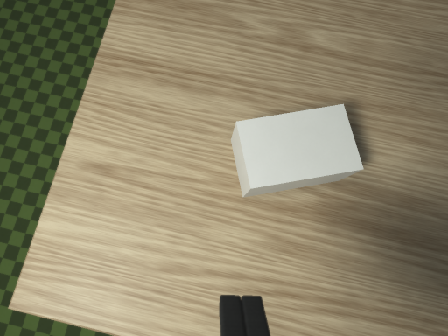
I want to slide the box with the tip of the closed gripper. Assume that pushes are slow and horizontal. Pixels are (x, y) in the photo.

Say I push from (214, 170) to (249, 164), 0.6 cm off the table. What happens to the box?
It slides along with almost no turn.
